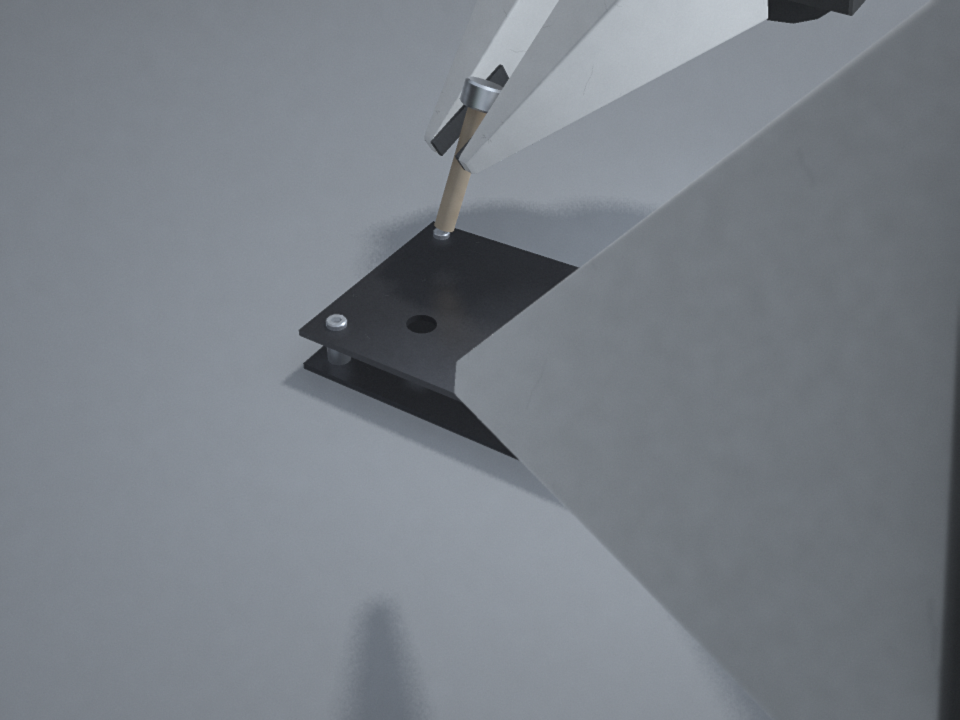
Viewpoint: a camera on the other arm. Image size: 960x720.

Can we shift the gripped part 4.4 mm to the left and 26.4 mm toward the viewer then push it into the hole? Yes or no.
No. Swing the gripped part's back end 14° to the left and 8° toward the viewer, pivoting on its tip. Then make that move, and push it straight in.
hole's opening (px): (421, 324)
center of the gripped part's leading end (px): (444, 227)
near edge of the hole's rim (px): (421, 333)
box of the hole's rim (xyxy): [406, 314, 436, 333]
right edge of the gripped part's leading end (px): (453, 230)
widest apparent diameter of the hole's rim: 31 px
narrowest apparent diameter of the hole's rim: 19 px
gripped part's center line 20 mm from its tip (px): (468, 144)
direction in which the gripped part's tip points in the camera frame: [-0.30, 0.81, 0.51]
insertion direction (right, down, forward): [-0.07, 0.76, 0.65]
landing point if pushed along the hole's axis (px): (442, 258)
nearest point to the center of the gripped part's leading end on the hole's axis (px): (422, 290)
